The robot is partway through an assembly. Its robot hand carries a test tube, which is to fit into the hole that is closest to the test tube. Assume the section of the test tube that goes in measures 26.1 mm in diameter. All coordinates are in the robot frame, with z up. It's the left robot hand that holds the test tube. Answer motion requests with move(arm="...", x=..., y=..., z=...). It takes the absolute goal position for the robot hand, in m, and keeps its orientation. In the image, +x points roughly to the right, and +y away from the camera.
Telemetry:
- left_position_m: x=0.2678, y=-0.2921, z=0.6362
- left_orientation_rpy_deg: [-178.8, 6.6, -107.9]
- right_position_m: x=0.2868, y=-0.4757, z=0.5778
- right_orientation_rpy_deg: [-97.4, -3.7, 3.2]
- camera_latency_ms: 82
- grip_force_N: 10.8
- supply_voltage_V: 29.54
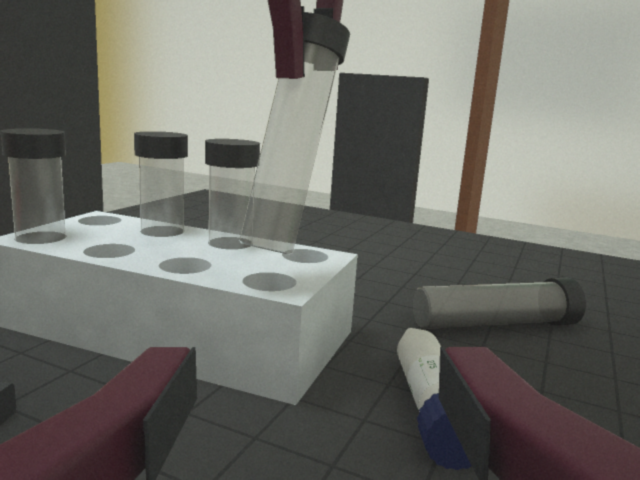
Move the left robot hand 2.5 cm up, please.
move(arm="left", x=0.2678, y=-0.2921, z=0.6612)
